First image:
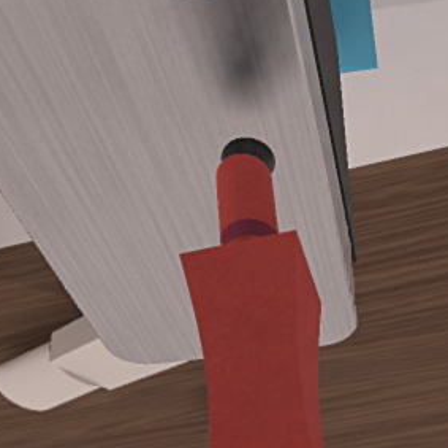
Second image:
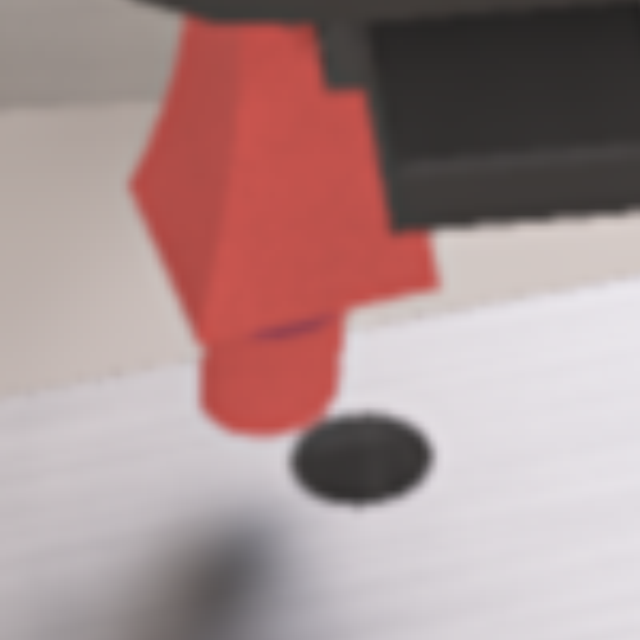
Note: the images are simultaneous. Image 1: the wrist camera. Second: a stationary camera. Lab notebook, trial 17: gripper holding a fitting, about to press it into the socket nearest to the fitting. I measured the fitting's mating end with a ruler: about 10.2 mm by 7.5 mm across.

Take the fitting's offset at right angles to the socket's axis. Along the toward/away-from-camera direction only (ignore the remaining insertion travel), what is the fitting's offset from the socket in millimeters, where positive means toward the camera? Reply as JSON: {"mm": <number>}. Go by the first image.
{"mm": 8}
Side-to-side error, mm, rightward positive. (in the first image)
-1 mm
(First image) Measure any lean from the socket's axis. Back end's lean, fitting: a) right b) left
a
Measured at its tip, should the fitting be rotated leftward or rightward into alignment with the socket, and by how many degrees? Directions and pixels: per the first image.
Rightward, 3.9°
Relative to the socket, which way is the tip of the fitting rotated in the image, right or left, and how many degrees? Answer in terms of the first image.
Left, 3.9 degrees
